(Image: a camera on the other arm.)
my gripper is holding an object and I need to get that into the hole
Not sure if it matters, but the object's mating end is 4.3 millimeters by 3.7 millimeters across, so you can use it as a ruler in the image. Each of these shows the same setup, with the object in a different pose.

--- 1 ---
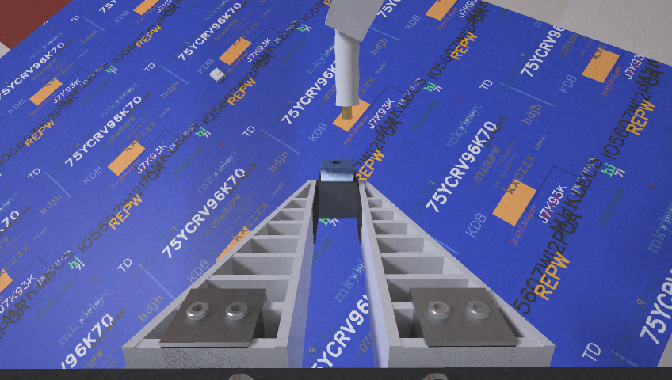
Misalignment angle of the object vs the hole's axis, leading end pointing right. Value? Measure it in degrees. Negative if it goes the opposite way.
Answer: 1

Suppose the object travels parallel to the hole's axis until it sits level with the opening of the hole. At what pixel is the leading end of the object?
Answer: [347, 163]

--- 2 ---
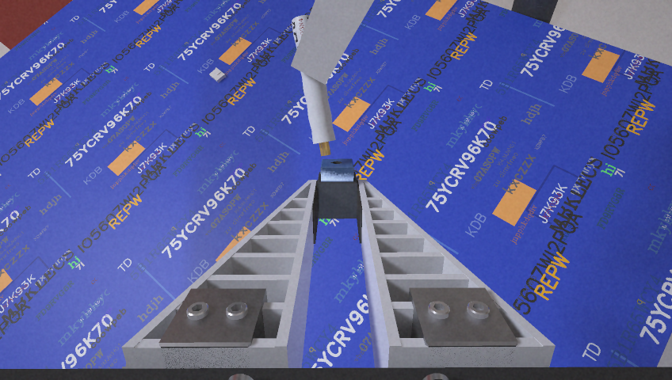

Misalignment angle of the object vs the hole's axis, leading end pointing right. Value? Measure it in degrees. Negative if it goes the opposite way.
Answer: 9

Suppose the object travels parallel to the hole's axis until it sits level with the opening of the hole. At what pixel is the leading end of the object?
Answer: [327, 165]

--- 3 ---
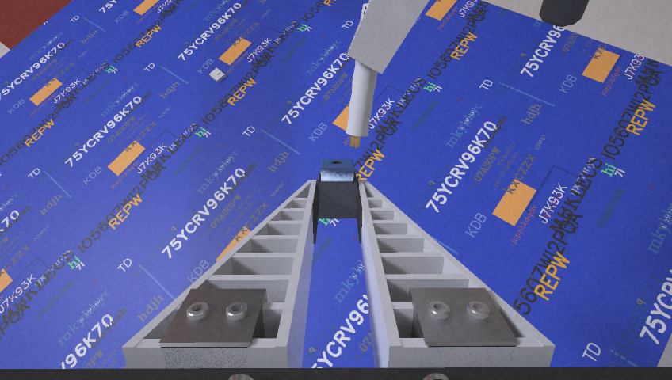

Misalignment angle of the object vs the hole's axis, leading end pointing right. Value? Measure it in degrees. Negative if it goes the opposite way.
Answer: -7

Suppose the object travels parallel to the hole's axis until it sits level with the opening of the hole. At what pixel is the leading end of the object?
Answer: [355, 162]

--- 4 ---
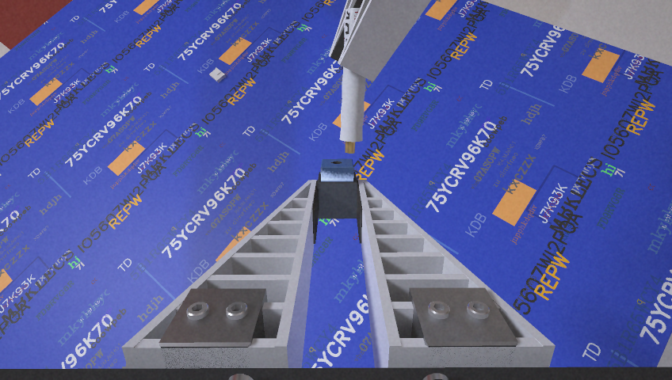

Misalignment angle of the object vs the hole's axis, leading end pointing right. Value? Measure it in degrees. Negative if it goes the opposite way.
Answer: -2

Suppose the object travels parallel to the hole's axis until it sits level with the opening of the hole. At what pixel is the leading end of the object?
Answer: [350, 164]

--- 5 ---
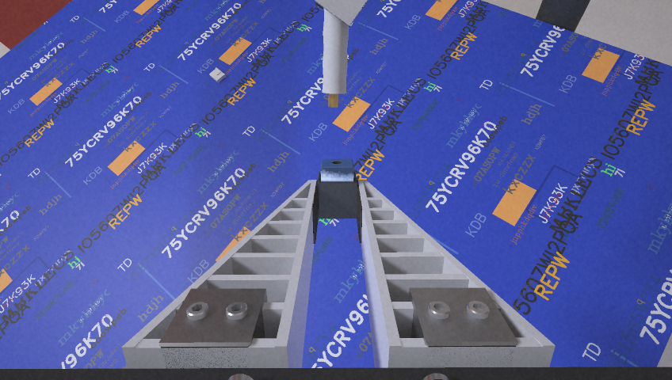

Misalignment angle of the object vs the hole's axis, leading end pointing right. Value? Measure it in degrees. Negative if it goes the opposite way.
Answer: -2

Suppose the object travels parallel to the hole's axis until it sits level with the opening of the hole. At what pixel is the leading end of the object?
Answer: [334, 164]

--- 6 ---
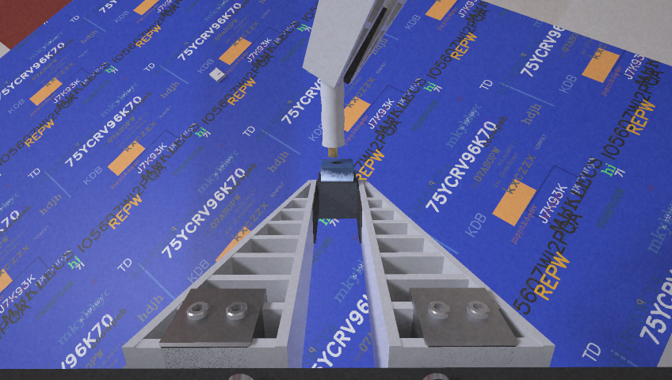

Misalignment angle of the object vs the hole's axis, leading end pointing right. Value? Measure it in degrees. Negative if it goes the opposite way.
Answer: 1

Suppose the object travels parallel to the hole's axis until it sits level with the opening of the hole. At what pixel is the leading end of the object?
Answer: [333, 162]

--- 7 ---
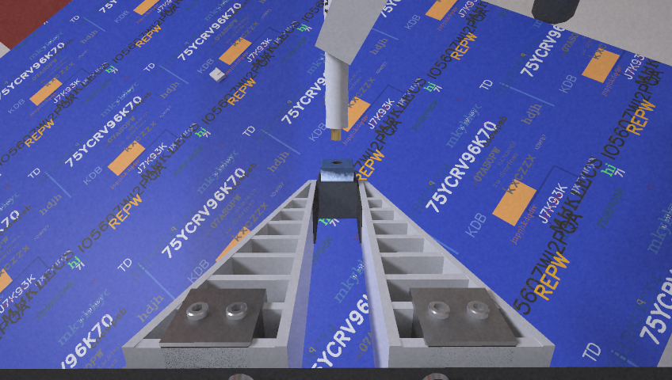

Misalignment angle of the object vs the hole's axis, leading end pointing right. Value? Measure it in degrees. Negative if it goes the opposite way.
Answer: 0

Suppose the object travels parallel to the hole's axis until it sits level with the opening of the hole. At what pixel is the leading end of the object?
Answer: [337, 162]

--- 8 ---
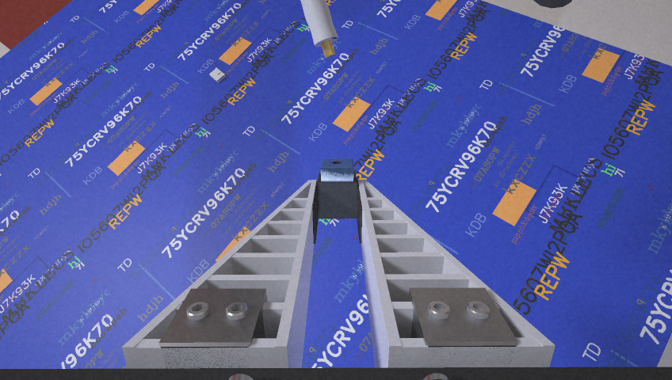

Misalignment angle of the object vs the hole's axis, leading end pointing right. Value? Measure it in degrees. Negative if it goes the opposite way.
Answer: 18

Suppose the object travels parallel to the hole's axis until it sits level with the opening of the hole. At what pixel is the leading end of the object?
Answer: [332, 164]
